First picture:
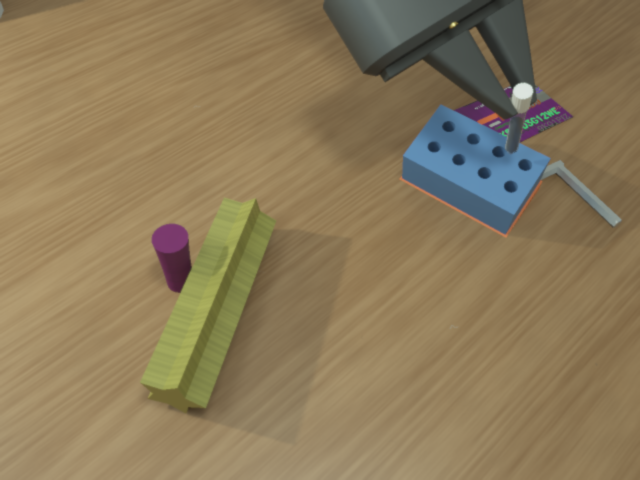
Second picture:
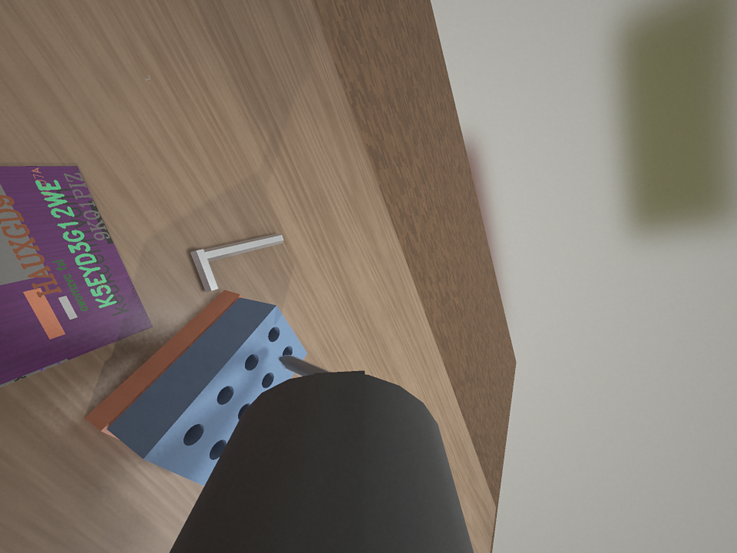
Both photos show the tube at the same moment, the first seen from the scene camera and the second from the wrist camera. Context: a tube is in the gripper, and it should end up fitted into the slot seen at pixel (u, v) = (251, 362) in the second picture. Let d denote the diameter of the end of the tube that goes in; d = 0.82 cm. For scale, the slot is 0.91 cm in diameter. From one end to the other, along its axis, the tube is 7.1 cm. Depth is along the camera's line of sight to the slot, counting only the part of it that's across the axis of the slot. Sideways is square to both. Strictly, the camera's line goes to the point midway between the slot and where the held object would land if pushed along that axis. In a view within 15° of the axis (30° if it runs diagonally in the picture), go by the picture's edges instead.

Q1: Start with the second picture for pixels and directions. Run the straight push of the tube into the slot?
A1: No. Tilt the tube's back end 4° toward the top of the picture and 4° toward the viewer, pivoting on its leading end. Shift the tube 6.8 mm toward the bottom of the picture and 6.5 mm toward the viewer. Then push it straight in.
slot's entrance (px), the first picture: [498, 151]
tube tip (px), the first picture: [510, 153]
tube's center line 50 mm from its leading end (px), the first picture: [518, 111]
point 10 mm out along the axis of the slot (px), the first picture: [501, 143]
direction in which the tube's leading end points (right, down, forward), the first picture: [0.20, 0.35, 0.91]
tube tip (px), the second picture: [279, 357]
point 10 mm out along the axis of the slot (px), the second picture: [264, 366]
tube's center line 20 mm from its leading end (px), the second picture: [306, 370]
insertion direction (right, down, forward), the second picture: [-0.88, -0.11, 0.45]
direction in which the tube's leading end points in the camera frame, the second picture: [-0.88, -0.20, 0.43]
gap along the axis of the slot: 10.9 mm
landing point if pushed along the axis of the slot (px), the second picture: [265, 353]
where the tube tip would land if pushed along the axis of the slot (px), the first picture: [507, 161]

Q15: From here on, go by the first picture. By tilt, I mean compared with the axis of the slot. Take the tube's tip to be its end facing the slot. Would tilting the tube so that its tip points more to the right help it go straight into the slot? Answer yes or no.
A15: no

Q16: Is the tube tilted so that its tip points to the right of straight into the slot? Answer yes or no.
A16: yes

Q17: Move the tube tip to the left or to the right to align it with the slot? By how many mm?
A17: left, 7.5 mm

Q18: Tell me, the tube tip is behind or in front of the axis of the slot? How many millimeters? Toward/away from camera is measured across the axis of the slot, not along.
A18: in front, 5.7 mm

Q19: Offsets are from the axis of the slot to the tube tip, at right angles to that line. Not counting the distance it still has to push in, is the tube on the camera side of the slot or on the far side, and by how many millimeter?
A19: On the camera side, 5.7 mm.
